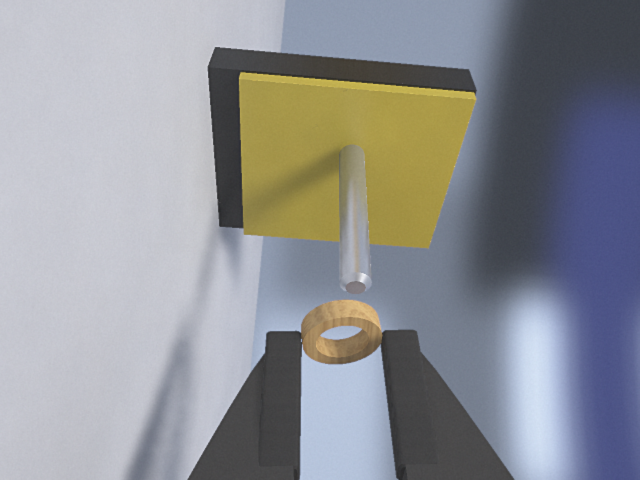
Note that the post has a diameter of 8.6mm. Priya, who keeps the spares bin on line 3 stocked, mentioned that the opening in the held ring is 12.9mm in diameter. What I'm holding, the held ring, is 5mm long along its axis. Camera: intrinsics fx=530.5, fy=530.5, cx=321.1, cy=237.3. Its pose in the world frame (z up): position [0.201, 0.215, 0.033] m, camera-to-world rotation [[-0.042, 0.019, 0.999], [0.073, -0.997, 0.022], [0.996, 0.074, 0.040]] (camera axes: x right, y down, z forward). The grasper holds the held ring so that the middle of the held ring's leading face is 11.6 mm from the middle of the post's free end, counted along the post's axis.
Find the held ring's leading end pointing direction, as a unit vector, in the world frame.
[0.71, 0.70, -0.12]
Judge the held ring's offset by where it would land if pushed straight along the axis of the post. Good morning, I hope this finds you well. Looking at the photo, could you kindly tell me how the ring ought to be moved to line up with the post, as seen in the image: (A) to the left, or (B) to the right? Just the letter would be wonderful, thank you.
B
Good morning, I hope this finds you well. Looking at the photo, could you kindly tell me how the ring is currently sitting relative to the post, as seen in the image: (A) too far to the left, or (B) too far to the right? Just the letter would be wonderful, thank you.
A
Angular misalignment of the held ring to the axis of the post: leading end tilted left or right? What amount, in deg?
Left, 7 degrees
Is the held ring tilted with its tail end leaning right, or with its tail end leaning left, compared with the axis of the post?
Right
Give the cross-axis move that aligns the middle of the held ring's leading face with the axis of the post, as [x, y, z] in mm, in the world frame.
[-0.4, 0.4, 4.2]
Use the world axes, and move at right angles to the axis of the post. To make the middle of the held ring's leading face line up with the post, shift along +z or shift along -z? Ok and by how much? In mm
+z, 4 mm
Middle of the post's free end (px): (355, 287)
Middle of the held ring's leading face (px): (339, 324)
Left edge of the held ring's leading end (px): (300, 328)
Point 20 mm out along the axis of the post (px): (357, 352)
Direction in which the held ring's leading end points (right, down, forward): [-0.10, -0.69, 0.71]
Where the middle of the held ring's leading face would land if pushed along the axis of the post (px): (339, 288)
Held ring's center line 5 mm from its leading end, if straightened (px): (339, 340)
